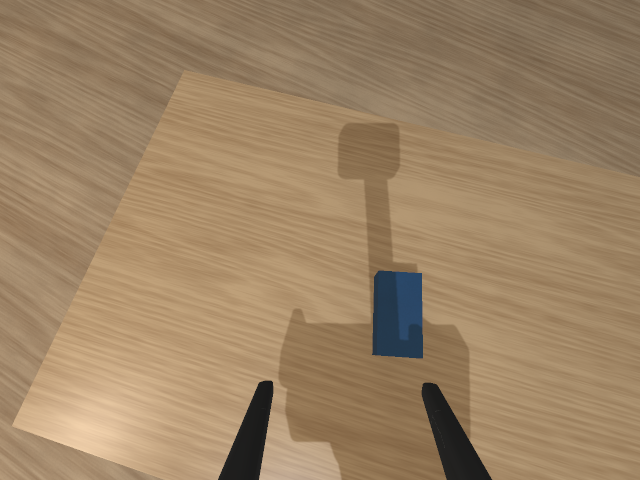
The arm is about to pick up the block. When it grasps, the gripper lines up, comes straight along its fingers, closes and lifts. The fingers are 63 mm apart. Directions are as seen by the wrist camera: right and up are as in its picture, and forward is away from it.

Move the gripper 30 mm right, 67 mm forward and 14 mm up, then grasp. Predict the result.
It's held firmly, and lifts cleanly.

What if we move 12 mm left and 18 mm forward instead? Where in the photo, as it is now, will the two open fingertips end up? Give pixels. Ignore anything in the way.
[253, 371] and [386, 373]

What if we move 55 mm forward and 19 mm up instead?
[285, 315] and [394, 316]
